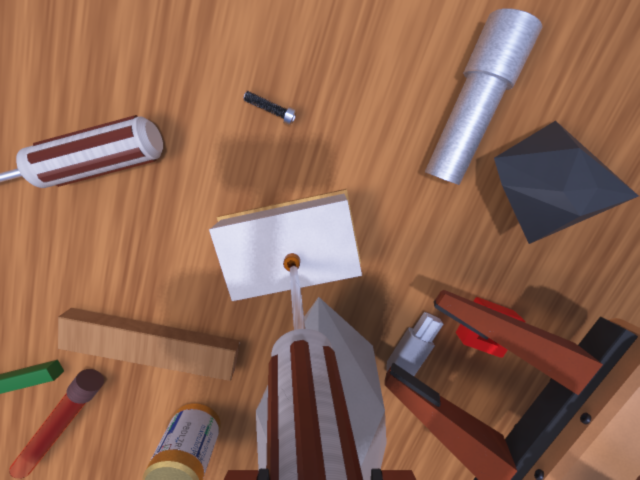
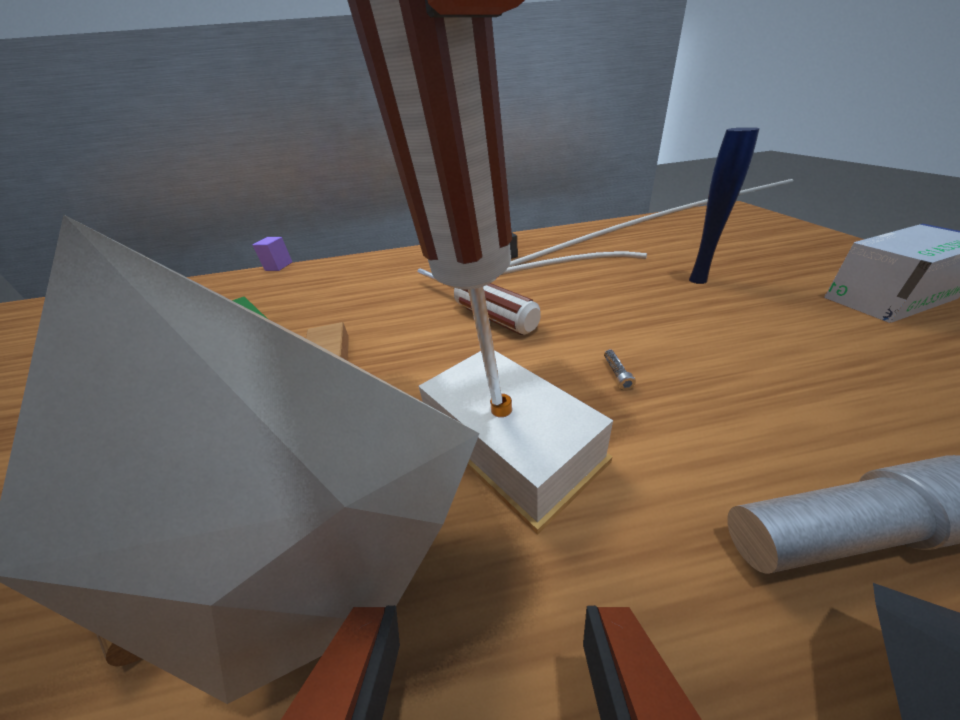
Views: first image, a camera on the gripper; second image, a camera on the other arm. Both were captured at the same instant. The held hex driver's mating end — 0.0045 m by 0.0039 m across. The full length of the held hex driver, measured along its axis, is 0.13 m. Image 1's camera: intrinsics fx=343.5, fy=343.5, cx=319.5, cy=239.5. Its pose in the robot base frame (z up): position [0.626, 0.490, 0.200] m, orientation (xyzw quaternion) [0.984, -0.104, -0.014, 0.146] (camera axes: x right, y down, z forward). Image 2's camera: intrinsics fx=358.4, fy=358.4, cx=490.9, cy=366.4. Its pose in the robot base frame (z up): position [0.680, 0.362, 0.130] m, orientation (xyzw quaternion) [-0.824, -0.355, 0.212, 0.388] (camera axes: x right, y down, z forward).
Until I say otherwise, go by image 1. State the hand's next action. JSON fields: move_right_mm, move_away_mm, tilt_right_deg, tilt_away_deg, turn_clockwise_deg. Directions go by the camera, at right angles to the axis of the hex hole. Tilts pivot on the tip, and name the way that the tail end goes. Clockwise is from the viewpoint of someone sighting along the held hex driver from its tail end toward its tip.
{"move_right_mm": -1.6, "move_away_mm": -1.9, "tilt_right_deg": -8, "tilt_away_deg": -6, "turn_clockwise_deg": -12}
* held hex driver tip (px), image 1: (293, 269)
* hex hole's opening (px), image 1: (291, 264)
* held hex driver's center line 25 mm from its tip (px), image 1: (296, 296)
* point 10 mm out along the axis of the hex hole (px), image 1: (289, 271)
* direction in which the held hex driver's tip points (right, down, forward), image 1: [-0.12, -0.41, 0.90]
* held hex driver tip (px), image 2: (497, 401)
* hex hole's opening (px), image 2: (500, 400)
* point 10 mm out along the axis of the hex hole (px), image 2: (499, 381)
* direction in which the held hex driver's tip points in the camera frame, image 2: [0.13, 0.67, 0.73]
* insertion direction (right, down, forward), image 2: [0.07, 0.79, 0.61]
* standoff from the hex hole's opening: 0.002 m
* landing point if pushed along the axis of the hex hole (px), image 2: (497, 403)
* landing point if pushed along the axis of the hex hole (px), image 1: (293, 268)
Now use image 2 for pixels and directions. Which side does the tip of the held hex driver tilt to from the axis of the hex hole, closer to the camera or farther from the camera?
farther
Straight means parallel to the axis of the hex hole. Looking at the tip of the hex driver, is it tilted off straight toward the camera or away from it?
Away
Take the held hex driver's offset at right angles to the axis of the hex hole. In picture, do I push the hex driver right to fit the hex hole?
Yes
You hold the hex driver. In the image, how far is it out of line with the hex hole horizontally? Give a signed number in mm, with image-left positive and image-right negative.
+1 mm
